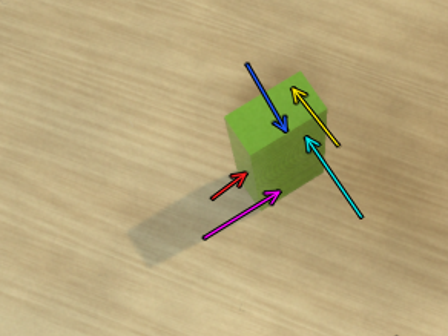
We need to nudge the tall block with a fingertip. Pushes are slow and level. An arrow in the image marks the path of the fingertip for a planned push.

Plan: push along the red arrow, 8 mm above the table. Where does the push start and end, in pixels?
From [212, 198] to [245, 173]

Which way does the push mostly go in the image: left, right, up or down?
right

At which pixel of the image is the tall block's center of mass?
[278, 147]

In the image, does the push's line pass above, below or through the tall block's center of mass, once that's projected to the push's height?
Above it

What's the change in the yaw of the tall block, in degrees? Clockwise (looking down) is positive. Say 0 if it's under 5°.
8
